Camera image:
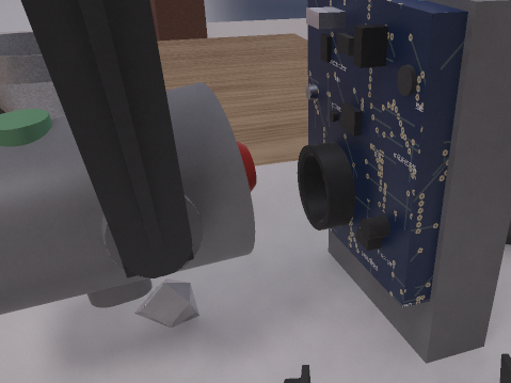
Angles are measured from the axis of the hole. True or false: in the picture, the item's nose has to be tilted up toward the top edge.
False

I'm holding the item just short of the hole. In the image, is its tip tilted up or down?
Up

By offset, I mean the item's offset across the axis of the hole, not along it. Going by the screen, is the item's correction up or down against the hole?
The correction is down on the screen.

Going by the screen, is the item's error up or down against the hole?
The error is up on the screen.

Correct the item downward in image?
Yes

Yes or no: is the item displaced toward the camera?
Yes
